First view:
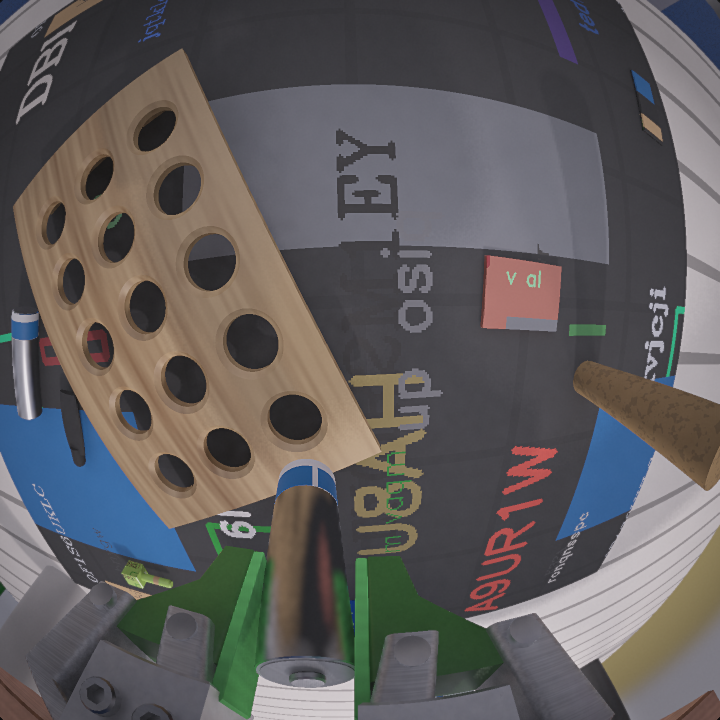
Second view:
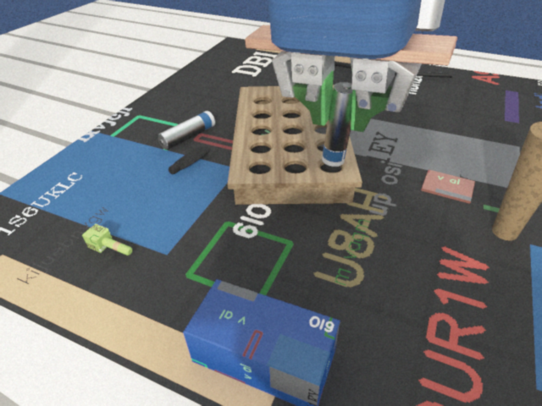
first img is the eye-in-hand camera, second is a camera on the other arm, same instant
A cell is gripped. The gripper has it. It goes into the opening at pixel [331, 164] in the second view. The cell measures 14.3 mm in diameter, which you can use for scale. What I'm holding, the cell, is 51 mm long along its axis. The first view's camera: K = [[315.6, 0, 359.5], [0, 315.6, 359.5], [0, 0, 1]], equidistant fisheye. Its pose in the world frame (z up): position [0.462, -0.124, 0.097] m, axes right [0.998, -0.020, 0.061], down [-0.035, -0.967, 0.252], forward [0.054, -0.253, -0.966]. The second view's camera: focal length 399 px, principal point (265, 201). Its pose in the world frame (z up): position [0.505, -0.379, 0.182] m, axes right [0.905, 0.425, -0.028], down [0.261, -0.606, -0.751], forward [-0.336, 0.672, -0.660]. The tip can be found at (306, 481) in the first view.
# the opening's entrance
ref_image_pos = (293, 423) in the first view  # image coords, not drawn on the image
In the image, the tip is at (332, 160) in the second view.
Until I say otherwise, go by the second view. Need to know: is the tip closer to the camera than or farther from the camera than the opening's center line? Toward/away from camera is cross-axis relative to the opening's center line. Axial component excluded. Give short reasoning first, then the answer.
The second view: tip at (332, 160), opening at (331, 164)
The first view: tip at (306, 481), opening at (293, 423)
Let g be the gap along the axis, d the offset away from the second view's camera, and s the offset to the right in the second view
s ≈ 0.8 mm
In the second view it looks 3.1 mm out along the axis: 0.81 g + 0.59 d = 3.1
In the first view it looks 13.5 mm out along the axis: 0.46 g - 0.72 d - 0.52 s = 13.5
Solving: g = 12.2 mm, d = -11.5 mm
Answer: Closer

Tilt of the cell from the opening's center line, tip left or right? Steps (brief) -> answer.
Tip at (332, 160)
50 mm back along its center line: (346, 87)
If it were straight, that would be at (340, 86)
The difference has a component of 6.2 px right
At about 1.82 px/mm, that's 6.2 / 1.82 = 3.4 mm
Its rear end leans asin(3.4 / 50) = 4° that way, so its tip points left
Answer: Left
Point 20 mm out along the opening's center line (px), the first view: (281, 462)
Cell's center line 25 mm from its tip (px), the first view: (305, 554)
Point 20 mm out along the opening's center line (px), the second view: (333, 139)
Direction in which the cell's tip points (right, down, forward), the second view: [-0.04, 0.74, 0.67]
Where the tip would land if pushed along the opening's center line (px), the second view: (331, 175)
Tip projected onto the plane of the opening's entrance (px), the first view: (310, 456)
